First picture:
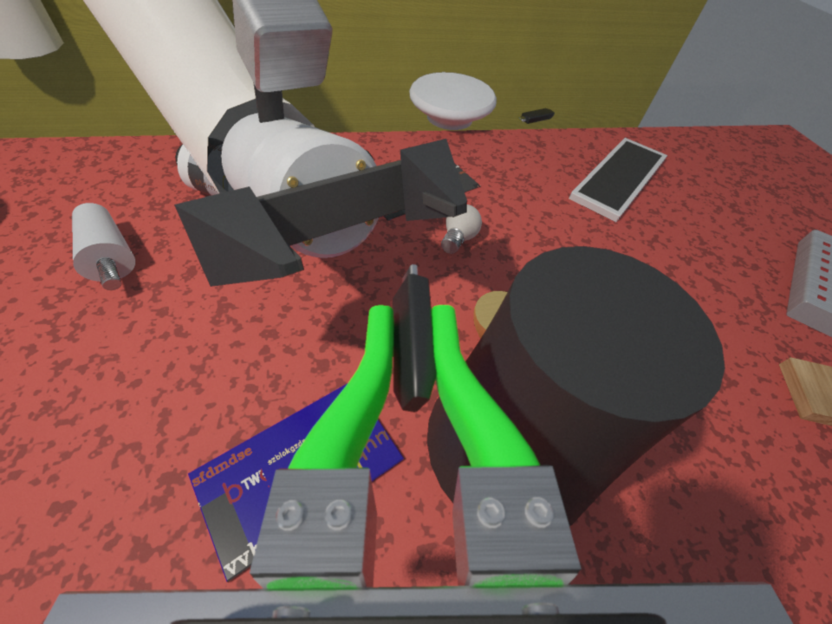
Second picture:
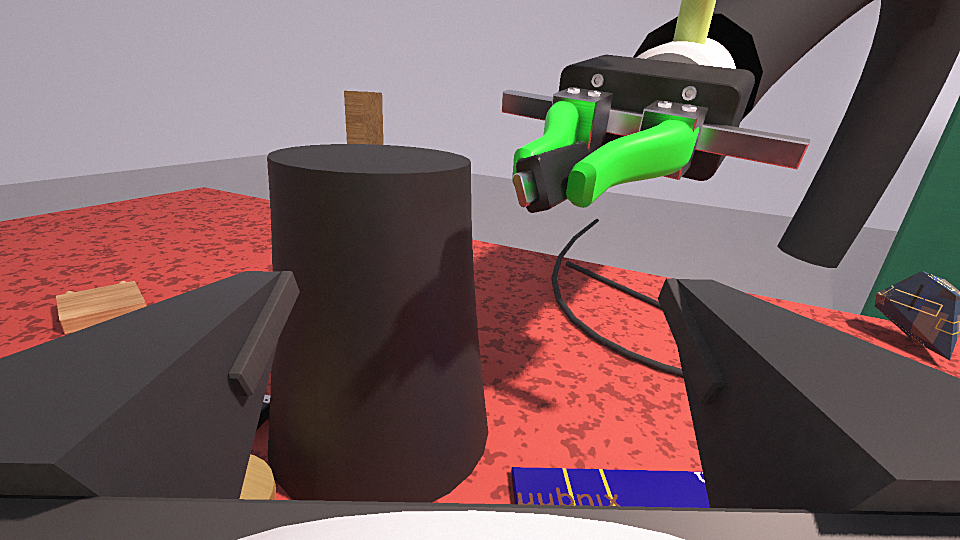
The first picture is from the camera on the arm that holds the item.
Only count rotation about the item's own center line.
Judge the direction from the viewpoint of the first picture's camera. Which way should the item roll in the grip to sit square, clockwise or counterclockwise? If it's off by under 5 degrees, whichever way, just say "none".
counterclockwise
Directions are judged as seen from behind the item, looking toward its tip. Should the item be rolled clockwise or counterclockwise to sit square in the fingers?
counterclockwise
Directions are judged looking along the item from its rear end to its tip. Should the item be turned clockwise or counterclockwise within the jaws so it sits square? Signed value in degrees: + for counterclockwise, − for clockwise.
25
